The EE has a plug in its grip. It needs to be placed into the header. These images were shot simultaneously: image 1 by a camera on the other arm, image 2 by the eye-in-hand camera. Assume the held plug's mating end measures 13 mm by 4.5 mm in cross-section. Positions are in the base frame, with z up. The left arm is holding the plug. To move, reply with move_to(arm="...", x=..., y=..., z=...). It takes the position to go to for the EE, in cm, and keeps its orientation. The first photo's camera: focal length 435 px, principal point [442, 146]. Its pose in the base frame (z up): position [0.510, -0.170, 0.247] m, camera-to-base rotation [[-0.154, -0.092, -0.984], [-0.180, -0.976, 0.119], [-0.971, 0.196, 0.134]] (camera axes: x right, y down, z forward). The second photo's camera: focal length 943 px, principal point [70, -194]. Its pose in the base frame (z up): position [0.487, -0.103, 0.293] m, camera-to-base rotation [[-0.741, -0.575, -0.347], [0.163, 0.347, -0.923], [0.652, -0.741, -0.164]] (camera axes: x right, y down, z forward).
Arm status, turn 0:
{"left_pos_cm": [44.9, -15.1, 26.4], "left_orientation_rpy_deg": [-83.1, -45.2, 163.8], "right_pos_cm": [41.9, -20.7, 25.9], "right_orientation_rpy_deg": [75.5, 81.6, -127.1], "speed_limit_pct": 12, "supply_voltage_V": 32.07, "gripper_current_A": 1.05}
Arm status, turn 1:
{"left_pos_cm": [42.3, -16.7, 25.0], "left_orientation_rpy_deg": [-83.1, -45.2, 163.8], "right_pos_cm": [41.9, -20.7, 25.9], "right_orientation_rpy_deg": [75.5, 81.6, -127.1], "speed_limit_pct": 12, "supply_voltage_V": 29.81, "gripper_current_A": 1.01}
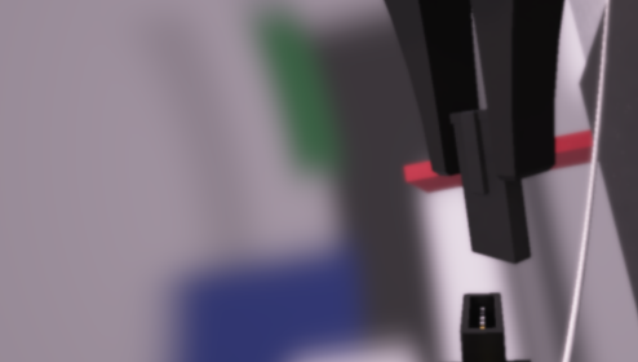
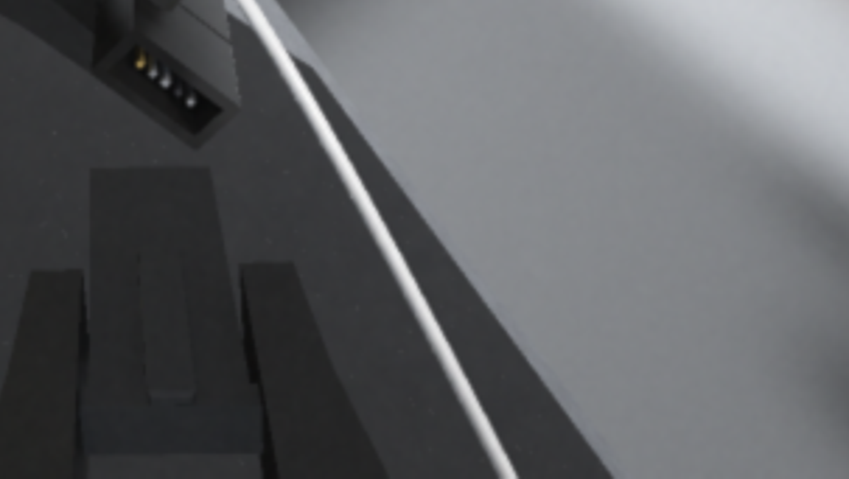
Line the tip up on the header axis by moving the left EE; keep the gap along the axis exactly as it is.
move_to(arm="left", x=42.4, y=-16.7, z=25.4)
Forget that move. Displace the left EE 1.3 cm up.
move_to(arm="left", x=42.3, y=-16.7, z=26.3)
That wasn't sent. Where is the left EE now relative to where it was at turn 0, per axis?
[-2.6, -1.6, -1.4]
